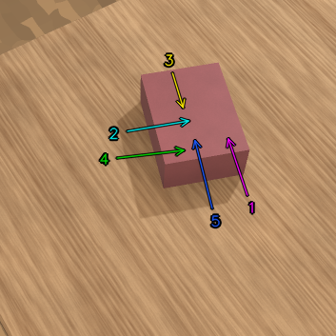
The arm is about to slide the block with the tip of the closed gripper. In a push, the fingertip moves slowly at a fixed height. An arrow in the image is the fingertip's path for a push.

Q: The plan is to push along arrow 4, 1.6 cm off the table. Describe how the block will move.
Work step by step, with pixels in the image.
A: The push goes from (117, 158) to (183, 150).
In the image, it goes mostly right.
The center of mass is at (191, 124).
The push's line passes below the center of mass.
Pushing right, below the center of mass, turns it counterclockwise.
Answer: It slides, and turns counterclockwise by about 25° (seen from above).
